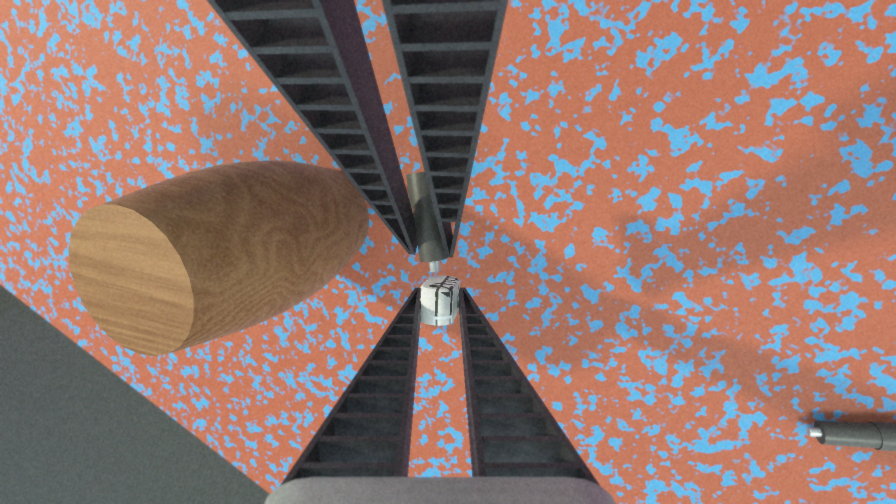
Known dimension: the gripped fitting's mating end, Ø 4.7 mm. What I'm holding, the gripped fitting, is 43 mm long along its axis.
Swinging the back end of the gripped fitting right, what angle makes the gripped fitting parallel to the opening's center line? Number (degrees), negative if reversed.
+9

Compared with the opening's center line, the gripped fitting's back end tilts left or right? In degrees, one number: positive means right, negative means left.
-9

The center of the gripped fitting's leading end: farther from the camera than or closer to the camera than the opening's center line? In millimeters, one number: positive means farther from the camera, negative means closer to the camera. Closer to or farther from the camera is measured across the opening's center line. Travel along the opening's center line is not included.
-1
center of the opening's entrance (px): [434, 286]
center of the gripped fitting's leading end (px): [435, 270]
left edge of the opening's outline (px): [429, 285]
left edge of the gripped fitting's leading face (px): [430, 271]
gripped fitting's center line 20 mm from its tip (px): [429, 225]
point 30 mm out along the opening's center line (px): [437, 218]
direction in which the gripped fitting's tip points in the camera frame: [0.13, 0.98, 0.13]
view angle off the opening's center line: 75 degrees
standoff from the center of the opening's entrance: 7 mm
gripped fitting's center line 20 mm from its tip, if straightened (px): [437, 225]
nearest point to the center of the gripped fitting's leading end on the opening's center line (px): [435, 270]
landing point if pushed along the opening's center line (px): [435, 286]
